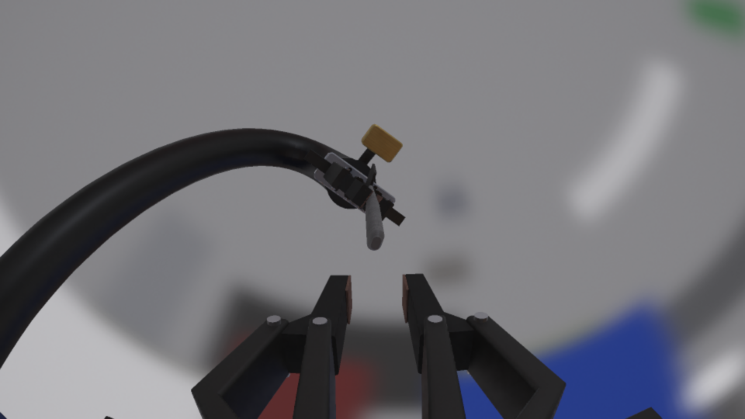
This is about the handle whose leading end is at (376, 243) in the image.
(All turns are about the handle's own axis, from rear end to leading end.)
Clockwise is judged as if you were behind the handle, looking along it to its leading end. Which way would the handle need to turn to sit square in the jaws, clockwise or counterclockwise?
counterclockwise

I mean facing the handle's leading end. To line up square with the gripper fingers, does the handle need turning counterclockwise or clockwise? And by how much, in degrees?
clockwise, 19 degrees

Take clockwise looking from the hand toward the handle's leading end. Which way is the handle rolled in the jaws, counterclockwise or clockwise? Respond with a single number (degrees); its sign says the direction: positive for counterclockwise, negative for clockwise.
-19
